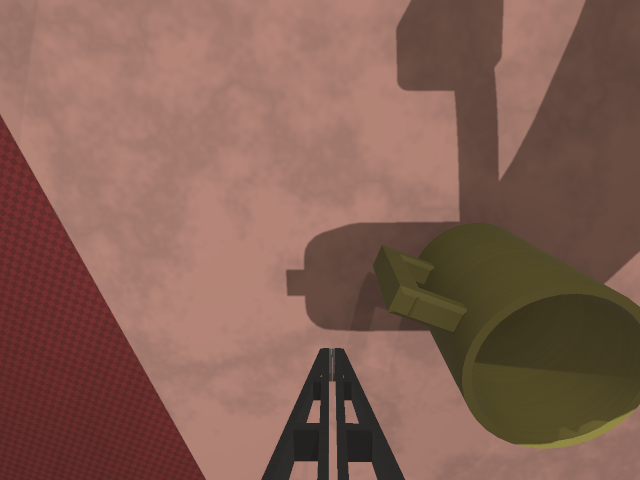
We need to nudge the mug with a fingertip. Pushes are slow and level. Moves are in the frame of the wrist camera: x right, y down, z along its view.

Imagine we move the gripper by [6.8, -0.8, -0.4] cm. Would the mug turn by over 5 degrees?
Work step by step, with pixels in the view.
The push goes from [331, 352] to [497, 336].
In the view, it goes mostly right.
The center of mass is at [487, 305]. Projected to the push's height, it's at [515, 336].
The push's line passes through the center of mass.
Pushing right, through the center of mass, slides it with almost no turn.
Answer: No
